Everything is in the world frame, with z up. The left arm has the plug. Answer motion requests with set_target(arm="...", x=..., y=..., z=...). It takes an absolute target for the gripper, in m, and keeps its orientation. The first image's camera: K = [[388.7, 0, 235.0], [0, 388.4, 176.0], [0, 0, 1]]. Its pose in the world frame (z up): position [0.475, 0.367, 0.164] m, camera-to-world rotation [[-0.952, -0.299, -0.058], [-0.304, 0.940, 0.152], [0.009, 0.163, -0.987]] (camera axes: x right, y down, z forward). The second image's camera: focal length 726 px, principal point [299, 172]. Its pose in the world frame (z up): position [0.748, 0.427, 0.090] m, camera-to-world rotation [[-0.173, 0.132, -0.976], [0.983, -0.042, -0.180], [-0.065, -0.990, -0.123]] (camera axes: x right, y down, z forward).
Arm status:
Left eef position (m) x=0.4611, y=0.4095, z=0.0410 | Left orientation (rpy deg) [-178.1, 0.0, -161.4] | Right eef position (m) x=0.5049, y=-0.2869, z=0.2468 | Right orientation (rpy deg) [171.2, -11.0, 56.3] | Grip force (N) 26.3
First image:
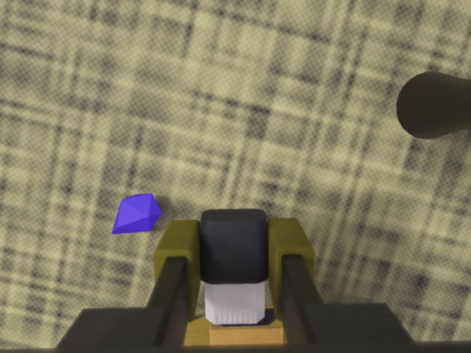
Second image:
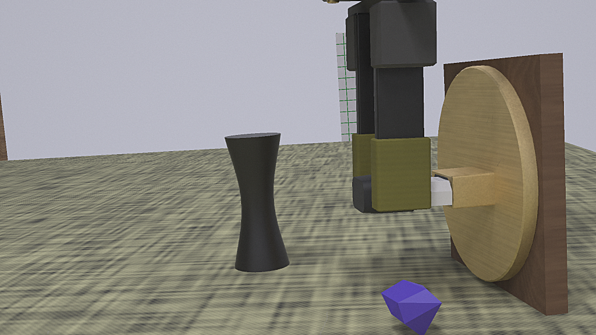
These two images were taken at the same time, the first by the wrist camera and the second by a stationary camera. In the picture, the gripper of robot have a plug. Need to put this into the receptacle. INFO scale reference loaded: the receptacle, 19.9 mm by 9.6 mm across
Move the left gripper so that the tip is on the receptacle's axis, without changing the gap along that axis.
set_target(arm="left", x=0.4578, y=0.4084, z=0.0409)
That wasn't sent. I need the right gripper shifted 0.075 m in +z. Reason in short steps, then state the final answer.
Now at x=0.5049, y=-0.2869, z=0.2468
Move by x=0.0000, y=0.0000, z=0.0750
x: 0.5049 + 0.0000 = 0.5049
y: -0.2869 + 0.0000 = -0.2869
z: 0.2468 + 0.0750 = 0.3218
Answer: set_target(arm="right", x=0.5049, y=-0.2869, z=0.3218)
